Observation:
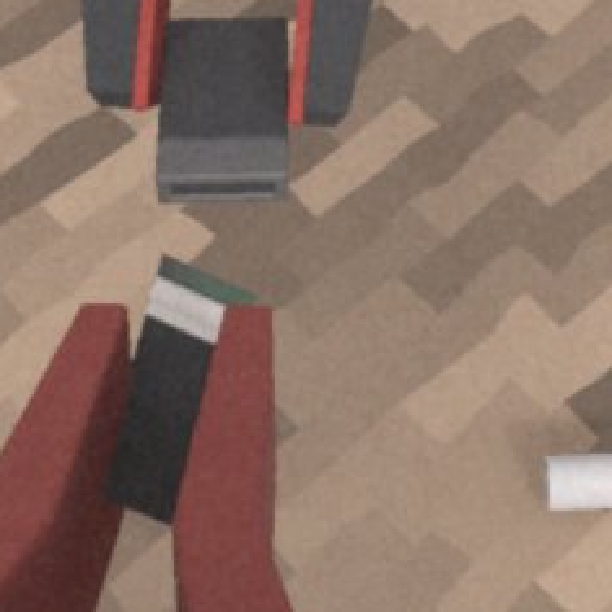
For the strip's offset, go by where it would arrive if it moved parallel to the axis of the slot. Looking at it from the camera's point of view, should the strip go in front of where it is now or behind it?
behind
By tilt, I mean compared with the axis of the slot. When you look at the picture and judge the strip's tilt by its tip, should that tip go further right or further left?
The tip should go further left.
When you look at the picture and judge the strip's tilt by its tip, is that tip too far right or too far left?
The tip is too far right.
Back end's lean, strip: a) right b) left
b
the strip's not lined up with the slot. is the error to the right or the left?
to the left
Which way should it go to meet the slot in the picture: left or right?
Right
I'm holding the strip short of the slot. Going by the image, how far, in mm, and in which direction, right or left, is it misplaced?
1.2 mm, left
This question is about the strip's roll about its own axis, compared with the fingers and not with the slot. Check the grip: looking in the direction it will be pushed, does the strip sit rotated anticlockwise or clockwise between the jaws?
It sits rotated clockwise between the jaws.
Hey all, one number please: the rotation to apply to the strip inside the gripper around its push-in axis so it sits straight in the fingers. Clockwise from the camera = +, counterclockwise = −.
-29°
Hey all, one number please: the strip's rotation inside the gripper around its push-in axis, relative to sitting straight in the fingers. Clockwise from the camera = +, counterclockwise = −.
29°
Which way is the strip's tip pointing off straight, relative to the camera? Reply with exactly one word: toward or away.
away
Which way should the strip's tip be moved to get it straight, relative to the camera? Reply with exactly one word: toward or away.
toward
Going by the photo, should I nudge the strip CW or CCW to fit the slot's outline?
Nudge it 28° CCW.
